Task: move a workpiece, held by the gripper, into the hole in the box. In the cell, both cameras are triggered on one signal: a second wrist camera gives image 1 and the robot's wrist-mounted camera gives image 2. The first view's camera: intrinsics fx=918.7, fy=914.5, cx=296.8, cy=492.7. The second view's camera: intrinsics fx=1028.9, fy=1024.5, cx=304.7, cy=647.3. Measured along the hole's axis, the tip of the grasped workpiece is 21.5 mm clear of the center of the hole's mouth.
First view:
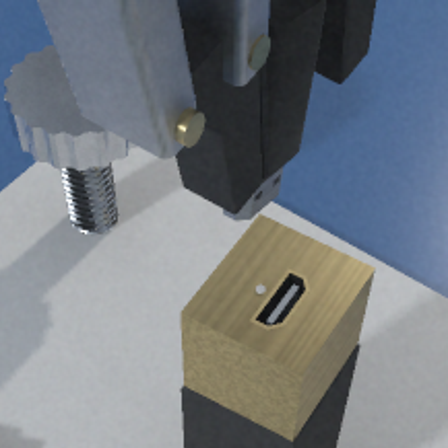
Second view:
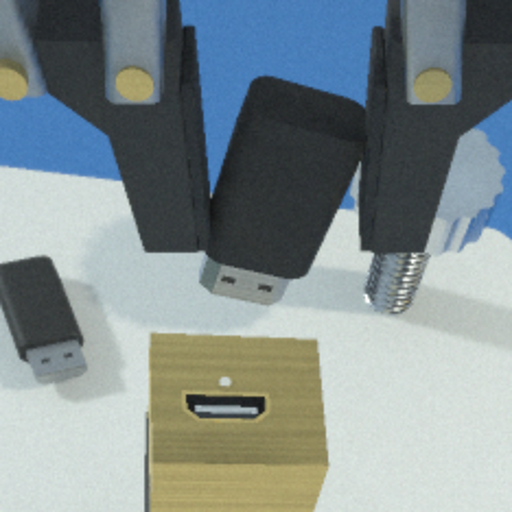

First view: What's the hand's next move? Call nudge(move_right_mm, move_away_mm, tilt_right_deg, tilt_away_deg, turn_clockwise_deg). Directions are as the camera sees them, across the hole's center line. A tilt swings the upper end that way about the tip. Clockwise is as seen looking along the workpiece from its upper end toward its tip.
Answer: nudge(7.1, -4.5, -4, -9, -3)
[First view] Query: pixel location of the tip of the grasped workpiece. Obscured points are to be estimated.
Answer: [254, 202]
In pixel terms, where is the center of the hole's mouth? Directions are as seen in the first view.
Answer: [283, 301]
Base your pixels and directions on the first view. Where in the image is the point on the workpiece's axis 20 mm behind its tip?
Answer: [269, 102]
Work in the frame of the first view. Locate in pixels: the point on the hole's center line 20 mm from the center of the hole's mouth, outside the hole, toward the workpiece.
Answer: [290, 230]
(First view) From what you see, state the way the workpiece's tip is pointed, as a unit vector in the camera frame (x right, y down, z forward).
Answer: [-0.16, 0.58, 0.80]
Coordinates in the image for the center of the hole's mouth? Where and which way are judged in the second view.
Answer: [226, 407]
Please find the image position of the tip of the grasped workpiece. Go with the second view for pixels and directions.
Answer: [240, 290]
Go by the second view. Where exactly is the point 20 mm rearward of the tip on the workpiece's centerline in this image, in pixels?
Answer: [275, 201]
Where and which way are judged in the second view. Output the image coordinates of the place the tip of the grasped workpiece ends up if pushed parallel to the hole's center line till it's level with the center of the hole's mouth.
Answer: [229, 369]
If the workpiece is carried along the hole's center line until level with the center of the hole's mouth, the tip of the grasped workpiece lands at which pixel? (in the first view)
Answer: [249, 280]
